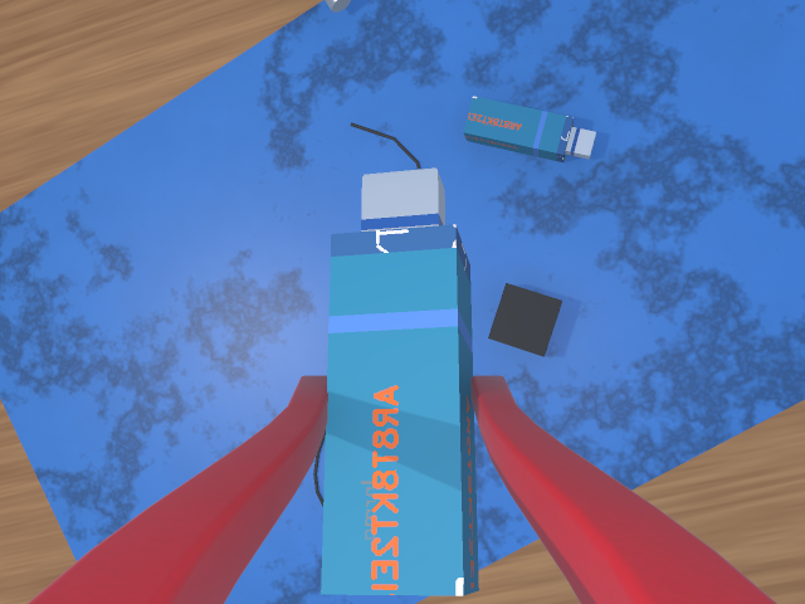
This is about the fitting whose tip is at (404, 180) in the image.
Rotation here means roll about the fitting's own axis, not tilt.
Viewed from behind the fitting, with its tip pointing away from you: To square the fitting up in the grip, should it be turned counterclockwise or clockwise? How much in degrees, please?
clockwise, 11.4 degrees

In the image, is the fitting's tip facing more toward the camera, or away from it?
away

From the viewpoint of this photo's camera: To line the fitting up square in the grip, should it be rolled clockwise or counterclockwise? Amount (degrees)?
clockwise, 11.4 degrees

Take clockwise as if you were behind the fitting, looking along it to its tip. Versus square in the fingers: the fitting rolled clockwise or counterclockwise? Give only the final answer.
counterclockwise

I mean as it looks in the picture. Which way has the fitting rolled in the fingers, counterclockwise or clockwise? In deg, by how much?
counterclockwise, 11.4 degrees
